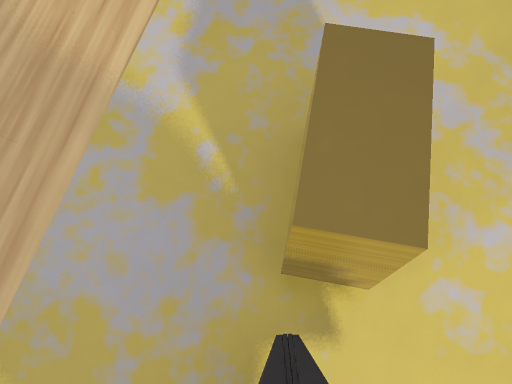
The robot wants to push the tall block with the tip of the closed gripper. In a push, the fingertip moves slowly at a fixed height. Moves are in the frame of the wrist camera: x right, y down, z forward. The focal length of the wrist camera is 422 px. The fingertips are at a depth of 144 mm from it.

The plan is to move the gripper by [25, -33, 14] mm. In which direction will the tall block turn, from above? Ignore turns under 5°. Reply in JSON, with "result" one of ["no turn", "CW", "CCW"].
{"result": "CCW"}
